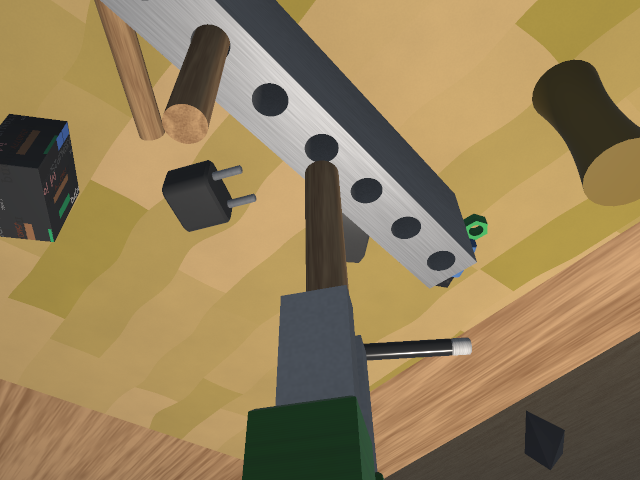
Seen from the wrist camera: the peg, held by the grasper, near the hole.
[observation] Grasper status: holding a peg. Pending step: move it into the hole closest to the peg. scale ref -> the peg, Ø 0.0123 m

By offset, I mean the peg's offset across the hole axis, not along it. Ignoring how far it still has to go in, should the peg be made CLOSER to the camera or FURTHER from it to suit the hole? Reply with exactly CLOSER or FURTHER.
FURTHER
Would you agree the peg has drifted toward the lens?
Yes
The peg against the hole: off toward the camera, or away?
toward the camera
